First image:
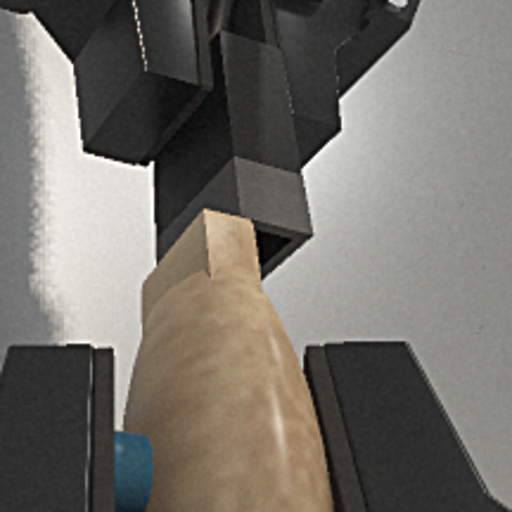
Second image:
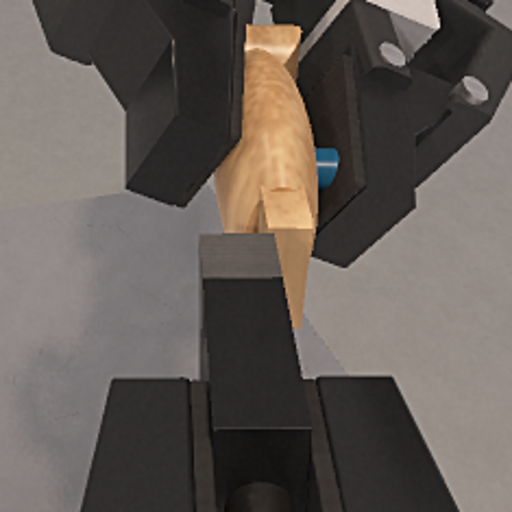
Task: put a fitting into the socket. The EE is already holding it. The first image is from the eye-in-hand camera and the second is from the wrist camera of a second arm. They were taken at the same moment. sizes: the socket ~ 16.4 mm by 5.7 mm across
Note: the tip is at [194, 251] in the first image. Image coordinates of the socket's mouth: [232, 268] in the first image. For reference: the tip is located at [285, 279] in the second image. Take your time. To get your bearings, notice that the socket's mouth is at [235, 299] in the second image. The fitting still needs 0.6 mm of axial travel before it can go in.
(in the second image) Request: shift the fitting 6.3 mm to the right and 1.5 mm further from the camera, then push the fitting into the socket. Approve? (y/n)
No. That move goes the wrong way. Roll the fitting 2° clockwise, as seen from its tail end. Shift the fitting 6.3 mm to the left and 1.5 mm further from the camera. Then slide it straight in.

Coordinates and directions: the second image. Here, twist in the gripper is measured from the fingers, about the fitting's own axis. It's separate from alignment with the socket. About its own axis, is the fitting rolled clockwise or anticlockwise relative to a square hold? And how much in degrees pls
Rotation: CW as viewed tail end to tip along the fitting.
Clockwise, 22°
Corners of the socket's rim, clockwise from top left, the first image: [175, 295], [246, 226], [293, 239], [219, 305]
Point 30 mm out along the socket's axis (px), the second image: [217, 147]
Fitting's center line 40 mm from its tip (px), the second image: [249, 91]
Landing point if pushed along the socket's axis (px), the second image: [285, 283]
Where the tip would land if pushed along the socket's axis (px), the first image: [193, 246]

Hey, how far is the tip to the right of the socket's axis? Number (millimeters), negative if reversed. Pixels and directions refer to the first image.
-3.9

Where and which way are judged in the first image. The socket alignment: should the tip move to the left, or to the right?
Right
